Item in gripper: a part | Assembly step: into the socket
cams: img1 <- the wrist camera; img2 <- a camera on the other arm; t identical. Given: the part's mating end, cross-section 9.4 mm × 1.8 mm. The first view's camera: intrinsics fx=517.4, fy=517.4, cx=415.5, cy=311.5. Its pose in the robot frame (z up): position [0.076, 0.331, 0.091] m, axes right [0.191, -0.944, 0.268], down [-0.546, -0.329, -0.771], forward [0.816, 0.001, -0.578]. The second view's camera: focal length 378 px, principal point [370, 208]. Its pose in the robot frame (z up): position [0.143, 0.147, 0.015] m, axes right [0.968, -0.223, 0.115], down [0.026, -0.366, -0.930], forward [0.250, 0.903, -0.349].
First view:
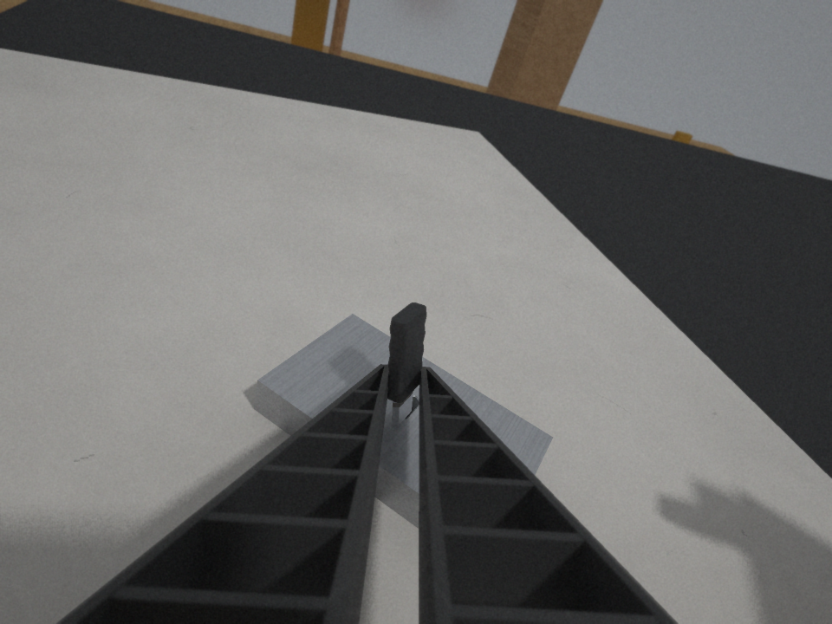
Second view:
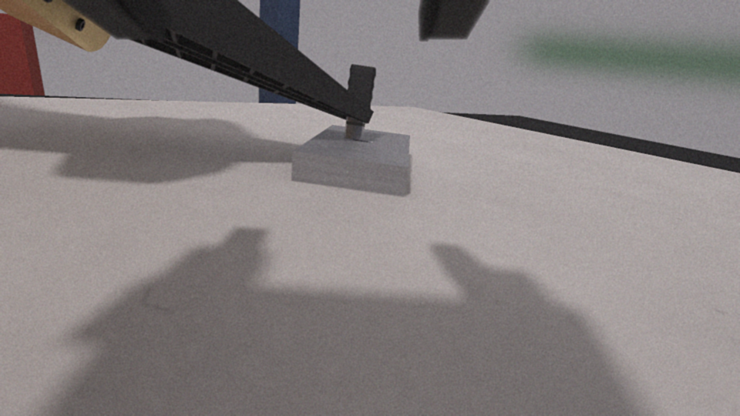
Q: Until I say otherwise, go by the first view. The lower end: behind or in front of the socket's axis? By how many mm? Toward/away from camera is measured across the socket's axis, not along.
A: 5 mm in front
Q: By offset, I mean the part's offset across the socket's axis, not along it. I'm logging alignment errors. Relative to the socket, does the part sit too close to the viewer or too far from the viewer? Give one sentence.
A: It sits too close to the viewer.
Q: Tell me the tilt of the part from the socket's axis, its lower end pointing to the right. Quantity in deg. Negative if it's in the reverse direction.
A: 14
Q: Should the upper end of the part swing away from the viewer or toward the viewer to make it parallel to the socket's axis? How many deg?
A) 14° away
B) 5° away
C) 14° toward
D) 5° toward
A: D
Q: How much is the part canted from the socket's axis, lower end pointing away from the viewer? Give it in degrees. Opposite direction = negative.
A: -5
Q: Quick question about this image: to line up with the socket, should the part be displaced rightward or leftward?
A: It should be displaced rightward.
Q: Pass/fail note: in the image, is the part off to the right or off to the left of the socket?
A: Off to the left
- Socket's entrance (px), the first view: [409, 407]
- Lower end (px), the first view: [402, 417]
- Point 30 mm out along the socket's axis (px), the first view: [439, 330]
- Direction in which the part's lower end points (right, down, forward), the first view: [-0.06, 0.87, 0.48]
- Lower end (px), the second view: [352, 139]
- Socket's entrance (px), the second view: [363, 141]
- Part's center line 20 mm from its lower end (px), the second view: [359, 96]
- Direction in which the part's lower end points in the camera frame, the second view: [-0.15, 0.98, 0.11]
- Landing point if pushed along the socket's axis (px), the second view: [352, 140]
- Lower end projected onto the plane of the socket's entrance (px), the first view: [402, 418]
